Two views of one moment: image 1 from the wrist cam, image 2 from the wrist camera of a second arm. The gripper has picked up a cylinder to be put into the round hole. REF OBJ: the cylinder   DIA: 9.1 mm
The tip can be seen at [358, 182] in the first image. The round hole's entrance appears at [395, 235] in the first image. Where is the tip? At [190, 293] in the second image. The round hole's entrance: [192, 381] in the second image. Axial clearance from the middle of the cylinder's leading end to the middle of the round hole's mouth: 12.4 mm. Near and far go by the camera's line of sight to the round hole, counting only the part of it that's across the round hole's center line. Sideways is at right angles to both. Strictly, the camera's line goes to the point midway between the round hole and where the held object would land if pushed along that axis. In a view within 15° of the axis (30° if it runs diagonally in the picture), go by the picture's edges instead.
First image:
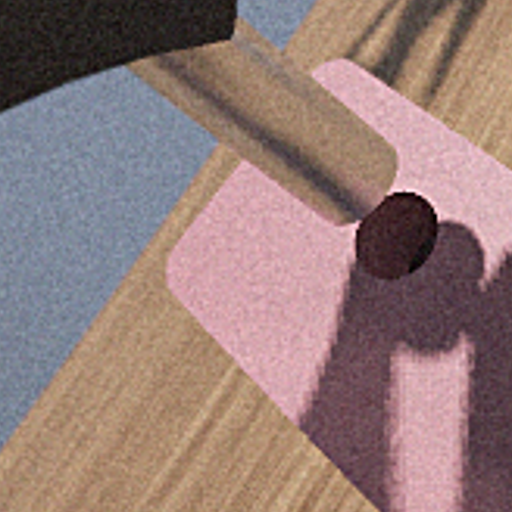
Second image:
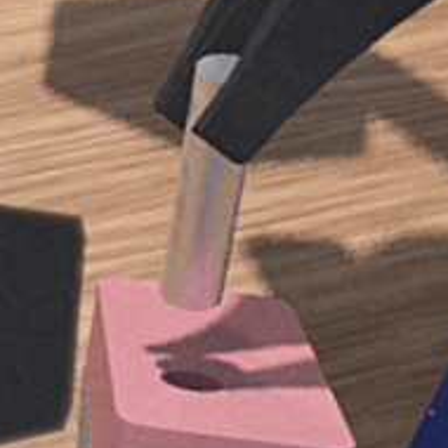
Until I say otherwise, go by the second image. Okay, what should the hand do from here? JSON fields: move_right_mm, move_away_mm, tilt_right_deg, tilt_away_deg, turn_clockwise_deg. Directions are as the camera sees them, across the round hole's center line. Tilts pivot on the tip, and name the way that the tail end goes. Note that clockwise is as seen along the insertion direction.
{"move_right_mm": 2.3, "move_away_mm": -1.4, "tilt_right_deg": -1, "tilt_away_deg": 17, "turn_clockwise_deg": 0}
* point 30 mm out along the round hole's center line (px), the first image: [218, 112]
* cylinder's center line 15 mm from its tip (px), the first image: [242, 89]
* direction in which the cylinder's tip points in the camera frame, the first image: [0.70, 0.59, 0.41]
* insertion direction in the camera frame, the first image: [0.58, 0.47, 0.66]
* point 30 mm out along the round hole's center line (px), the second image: [226, 178]
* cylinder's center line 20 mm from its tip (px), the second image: [212, 171]
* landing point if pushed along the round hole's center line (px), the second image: [176, 375]
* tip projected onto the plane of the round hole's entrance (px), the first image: [420, 227]

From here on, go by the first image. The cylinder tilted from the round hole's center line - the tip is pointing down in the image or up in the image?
down
